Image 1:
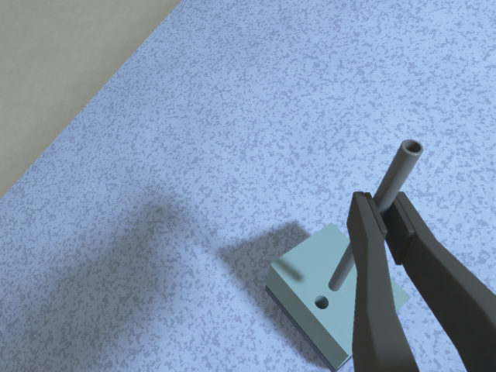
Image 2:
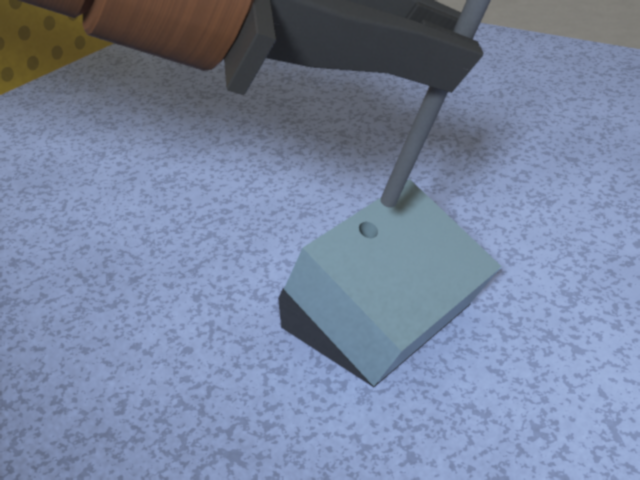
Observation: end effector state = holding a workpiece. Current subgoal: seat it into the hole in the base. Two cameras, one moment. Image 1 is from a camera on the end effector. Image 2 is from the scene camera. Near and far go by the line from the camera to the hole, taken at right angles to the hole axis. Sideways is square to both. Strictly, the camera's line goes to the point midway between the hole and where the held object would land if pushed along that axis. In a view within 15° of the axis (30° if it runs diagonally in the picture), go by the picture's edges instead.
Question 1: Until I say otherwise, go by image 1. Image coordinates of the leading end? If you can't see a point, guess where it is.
(334, 285)
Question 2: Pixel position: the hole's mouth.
(321, 302)
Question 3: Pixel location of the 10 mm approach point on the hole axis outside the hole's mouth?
(324, 296)
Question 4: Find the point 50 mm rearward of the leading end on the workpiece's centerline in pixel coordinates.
(354, 250)
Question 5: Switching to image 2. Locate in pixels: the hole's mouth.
(368, 229)
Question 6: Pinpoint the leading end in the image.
(388, 201)
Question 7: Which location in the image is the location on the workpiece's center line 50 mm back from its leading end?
(423, 123)
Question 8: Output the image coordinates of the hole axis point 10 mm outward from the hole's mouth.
(375, 217)
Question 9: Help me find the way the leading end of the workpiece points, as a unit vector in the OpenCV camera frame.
[-0.21, 0.58, 0.79]
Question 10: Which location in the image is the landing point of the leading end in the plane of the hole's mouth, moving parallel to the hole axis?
(369, 234)
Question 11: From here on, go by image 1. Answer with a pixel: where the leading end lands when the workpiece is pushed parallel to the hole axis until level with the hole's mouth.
(325, 302)
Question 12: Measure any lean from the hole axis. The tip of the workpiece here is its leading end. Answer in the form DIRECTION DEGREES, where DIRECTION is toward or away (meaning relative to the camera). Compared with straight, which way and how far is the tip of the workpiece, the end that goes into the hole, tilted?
away 4
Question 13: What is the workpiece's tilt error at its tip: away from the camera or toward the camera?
The tip is off by 4° away from the camera.
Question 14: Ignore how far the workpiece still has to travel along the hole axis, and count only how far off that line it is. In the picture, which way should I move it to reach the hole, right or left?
left
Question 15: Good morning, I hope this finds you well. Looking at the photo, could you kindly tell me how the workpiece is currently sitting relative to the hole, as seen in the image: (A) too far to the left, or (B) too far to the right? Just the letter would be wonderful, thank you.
B
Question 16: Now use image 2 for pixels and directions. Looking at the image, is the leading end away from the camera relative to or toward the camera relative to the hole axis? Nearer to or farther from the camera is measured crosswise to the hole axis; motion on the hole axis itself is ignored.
toward
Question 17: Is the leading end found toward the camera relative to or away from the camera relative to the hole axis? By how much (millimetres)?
toward, 2.5 mm
